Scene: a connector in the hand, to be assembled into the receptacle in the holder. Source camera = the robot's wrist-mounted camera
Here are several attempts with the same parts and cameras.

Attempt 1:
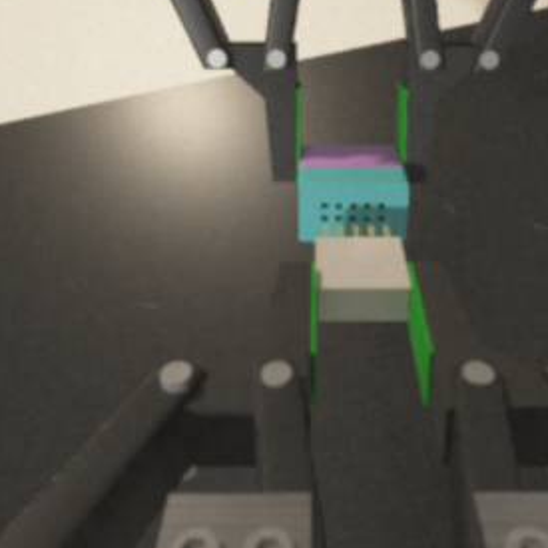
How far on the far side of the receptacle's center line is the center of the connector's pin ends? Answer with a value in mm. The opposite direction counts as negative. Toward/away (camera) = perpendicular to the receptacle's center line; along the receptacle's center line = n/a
0
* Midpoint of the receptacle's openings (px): (353, 212)

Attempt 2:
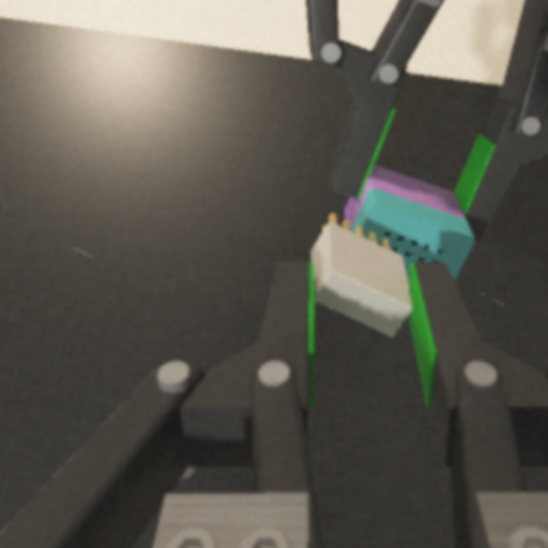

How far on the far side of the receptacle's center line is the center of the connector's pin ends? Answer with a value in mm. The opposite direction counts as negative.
-9
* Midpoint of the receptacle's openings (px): (411, 249)

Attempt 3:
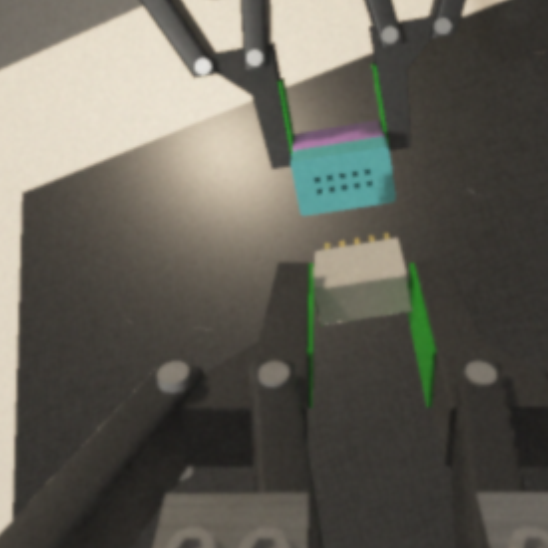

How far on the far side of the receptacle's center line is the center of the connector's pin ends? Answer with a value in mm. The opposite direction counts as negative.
+5
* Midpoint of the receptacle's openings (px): (343, 182)

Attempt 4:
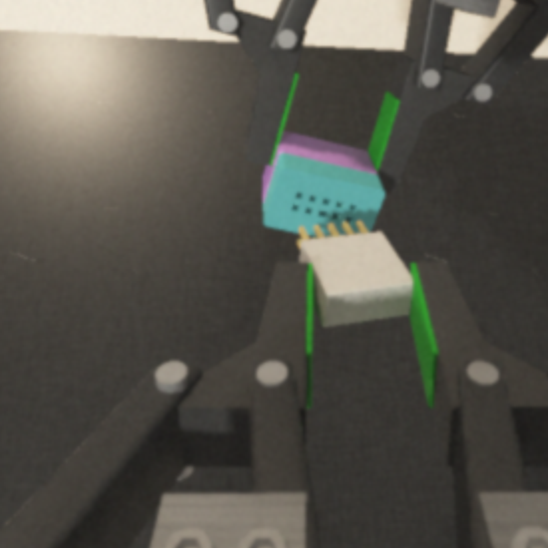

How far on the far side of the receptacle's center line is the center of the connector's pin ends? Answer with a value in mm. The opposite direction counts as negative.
0
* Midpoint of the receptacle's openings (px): (324, 208)

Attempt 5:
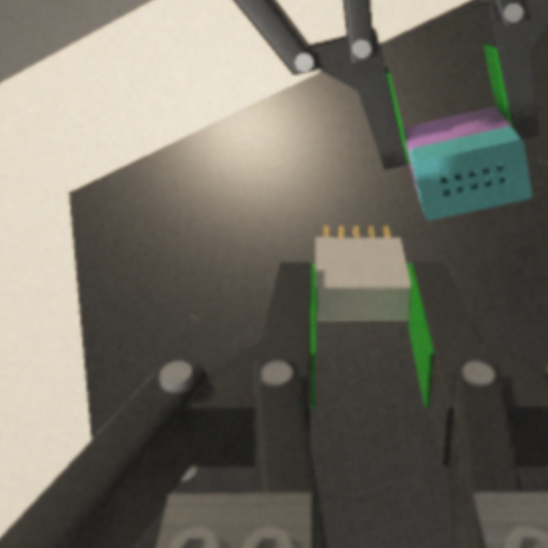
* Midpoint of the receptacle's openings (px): (473, 180)
